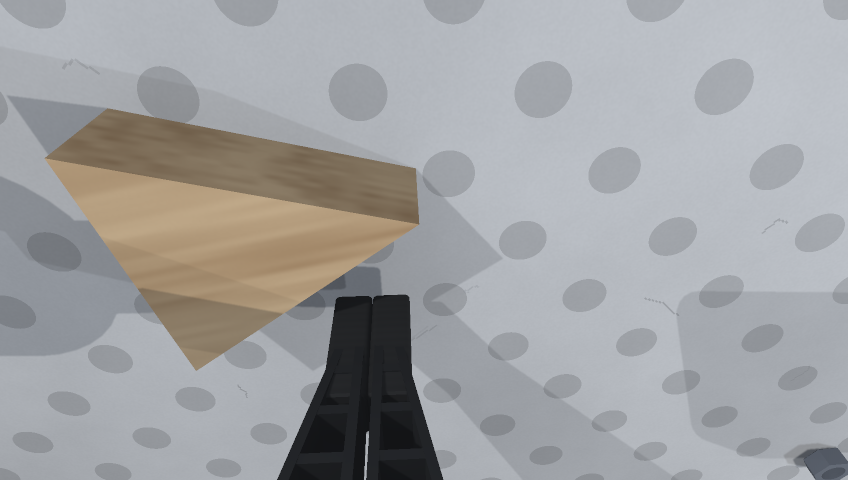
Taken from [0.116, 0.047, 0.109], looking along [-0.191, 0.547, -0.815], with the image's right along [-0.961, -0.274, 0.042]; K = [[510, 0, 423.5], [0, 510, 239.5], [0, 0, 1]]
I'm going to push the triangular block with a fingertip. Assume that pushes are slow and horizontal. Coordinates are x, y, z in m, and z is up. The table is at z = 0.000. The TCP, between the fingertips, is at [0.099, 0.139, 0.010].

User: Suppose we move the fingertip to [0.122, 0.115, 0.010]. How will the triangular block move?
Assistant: It slides, and turns counterclockwise by about 25° (seen from above).
